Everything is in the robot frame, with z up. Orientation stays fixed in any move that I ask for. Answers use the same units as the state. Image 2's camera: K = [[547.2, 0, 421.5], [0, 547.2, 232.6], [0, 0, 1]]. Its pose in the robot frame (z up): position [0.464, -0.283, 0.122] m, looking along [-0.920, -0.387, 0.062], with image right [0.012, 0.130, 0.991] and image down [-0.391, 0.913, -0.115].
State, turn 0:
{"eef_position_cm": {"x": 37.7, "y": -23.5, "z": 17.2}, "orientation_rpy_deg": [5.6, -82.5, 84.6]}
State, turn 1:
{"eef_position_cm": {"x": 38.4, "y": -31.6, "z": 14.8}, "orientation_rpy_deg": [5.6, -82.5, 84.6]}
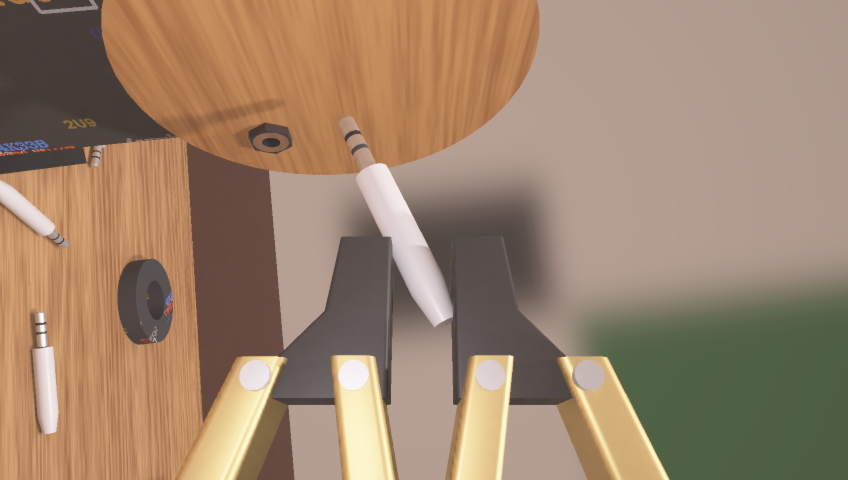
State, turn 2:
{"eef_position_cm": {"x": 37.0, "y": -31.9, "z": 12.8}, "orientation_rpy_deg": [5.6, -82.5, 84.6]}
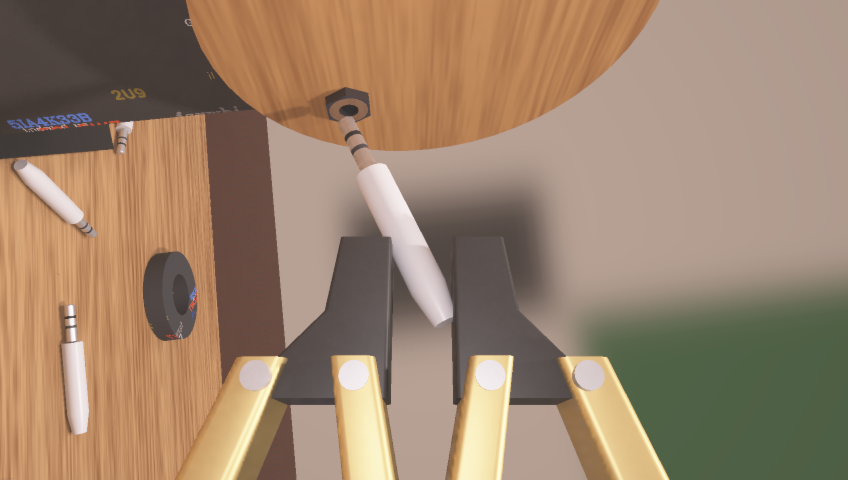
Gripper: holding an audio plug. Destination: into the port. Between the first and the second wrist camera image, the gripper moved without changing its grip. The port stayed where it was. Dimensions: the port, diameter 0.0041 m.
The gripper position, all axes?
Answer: {"x": 37.0, "y": -31.9, "z": 12.8}

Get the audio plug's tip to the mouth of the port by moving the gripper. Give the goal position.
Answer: {"x": 37.0, "y": -32.2, "z": 12.9}
